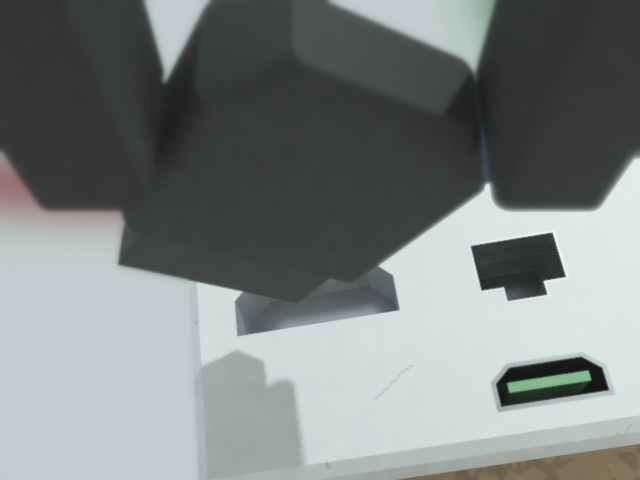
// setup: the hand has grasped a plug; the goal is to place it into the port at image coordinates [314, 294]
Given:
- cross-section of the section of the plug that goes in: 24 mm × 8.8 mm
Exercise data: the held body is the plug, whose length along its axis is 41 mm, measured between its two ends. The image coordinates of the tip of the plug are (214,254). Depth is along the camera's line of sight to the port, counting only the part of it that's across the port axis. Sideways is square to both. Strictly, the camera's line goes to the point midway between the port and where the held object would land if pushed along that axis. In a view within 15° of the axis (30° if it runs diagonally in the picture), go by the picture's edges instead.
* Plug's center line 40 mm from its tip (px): (385,67)
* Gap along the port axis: 17.6 mm
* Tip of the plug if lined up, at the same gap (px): (296,246)
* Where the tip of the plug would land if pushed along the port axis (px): (243,301)

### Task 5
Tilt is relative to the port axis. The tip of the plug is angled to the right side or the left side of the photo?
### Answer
It is angled to the left side.

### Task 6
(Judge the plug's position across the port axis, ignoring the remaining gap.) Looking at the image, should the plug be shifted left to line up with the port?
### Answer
No

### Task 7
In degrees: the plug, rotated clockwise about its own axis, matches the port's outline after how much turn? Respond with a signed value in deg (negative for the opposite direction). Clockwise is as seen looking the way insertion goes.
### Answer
-8

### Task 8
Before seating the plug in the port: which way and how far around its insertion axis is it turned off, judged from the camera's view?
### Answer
clockwise 8°
